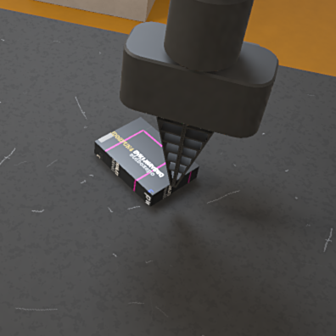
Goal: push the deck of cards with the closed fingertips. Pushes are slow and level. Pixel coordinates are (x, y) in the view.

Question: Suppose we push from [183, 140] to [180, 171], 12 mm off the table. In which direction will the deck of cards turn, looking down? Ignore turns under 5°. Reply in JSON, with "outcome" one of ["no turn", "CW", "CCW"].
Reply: {"outcome": "CW"}
